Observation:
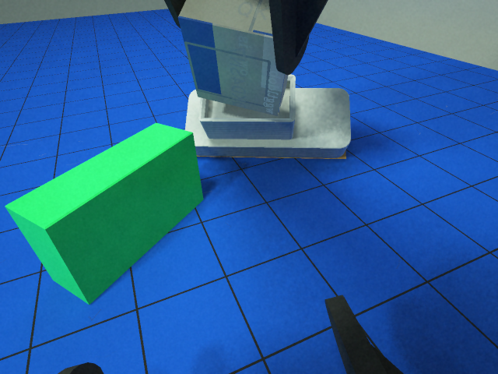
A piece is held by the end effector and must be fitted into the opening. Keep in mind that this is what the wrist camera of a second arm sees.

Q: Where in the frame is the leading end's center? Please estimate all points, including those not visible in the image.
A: x=242, y=92

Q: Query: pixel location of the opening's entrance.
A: x=247, y=97

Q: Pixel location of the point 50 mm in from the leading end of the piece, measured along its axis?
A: x=240, y=26

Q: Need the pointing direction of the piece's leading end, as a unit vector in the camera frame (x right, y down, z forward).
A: [0.00, 0.34, 0.94]

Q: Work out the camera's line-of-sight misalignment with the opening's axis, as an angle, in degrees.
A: 32 degrees

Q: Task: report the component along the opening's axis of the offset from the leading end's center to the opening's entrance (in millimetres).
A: 13.6 mm

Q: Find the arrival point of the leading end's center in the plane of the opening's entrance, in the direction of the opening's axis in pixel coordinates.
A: x=244, y=103

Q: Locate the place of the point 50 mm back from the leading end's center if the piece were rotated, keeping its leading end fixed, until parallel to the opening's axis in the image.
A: x=231, y=32

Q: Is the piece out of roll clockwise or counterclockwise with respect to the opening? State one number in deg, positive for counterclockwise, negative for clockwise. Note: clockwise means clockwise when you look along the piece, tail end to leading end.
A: -13

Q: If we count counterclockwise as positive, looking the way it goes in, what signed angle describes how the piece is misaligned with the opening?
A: -13°

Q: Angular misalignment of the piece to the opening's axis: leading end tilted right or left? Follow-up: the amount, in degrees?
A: Left, 5 degrees

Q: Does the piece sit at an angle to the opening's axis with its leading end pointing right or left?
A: Left

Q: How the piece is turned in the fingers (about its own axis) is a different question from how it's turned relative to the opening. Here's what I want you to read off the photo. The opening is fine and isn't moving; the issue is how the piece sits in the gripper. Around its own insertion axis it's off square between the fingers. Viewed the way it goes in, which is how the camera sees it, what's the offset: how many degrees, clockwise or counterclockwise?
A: 18 degrees counterclockwise

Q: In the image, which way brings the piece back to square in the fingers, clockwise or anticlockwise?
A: clockwise

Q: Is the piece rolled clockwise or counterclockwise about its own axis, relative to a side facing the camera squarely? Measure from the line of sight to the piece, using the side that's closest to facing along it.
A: Clockwise

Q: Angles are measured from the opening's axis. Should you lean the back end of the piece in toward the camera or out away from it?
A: toward

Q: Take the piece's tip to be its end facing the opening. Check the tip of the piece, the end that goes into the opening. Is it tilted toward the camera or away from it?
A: Toward the camera

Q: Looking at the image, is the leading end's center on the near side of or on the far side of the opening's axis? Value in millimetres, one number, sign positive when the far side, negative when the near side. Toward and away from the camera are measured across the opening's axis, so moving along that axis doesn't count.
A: -4.0
